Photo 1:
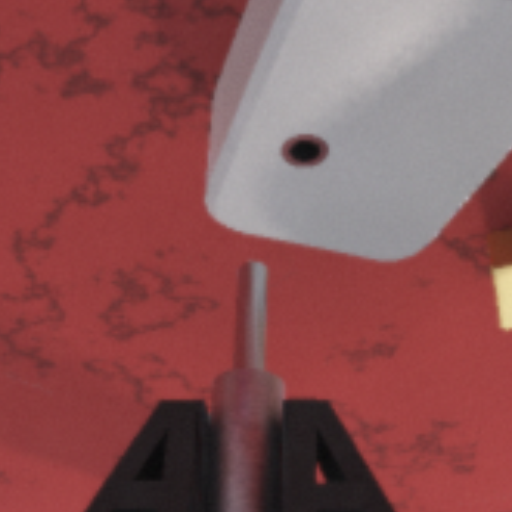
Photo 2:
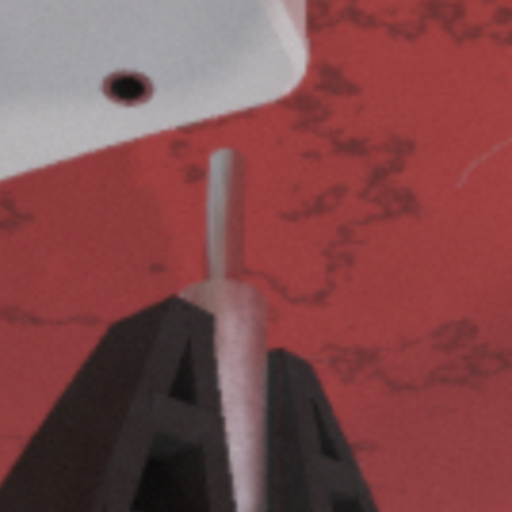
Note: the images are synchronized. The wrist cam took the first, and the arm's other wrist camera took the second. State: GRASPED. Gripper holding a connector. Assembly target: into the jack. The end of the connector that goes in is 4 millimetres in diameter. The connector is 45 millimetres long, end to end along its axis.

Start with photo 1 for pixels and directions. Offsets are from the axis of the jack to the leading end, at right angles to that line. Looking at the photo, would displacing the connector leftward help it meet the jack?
No
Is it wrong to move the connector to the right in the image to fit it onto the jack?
No
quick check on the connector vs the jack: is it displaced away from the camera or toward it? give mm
away from the camera, 10.3 mm
